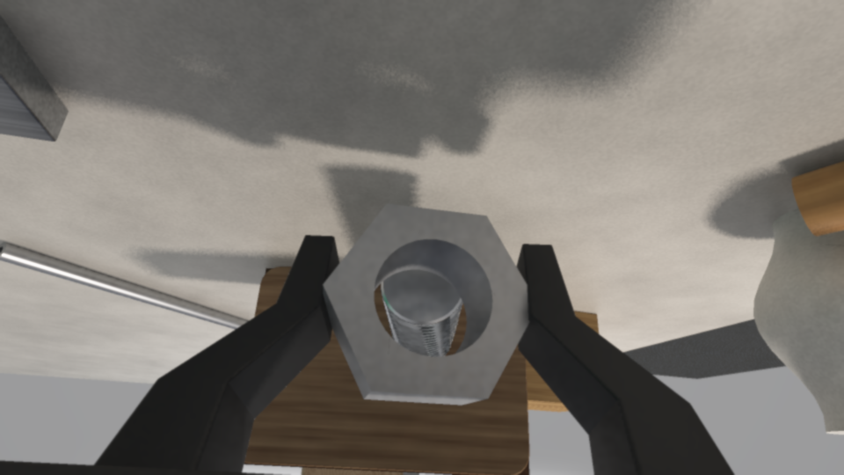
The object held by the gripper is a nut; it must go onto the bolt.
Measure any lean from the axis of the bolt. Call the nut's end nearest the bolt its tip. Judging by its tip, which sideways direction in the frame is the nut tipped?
Left

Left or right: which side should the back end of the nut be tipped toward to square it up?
Left

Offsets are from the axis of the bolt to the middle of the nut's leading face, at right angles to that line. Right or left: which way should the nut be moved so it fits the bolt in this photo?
right

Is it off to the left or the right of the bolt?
left

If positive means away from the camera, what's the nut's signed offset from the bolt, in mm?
-10.4 mm

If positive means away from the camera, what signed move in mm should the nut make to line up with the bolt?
+10.4 mm

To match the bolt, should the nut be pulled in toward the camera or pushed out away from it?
Pushed out
